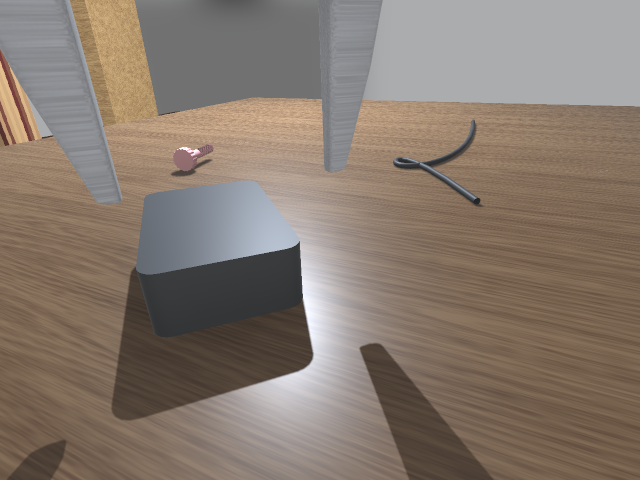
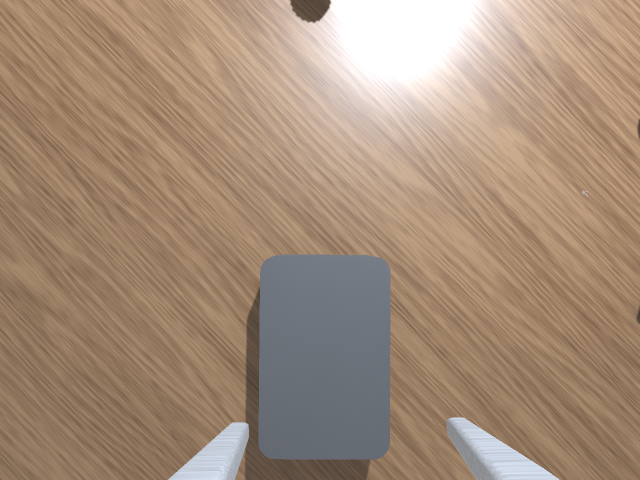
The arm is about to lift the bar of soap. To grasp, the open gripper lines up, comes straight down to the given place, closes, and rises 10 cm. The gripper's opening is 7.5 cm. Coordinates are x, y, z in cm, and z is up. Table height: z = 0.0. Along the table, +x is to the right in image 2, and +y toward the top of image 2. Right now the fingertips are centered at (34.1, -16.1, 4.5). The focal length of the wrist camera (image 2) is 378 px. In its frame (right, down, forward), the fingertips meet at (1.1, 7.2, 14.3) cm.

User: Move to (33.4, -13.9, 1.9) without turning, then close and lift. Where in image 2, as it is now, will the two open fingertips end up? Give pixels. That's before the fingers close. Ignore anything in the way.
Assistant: (243, 353) and (412, 349)

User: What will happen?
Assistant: It's held firmly, and lifts cleanly.

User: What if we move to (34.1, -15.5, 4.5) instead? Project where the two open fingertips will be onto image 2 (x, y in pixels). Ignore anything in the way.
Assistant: (248, 414) and (446, 410)

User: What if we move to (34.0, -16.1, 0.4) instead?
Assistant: (262, 390) and (417, 386)
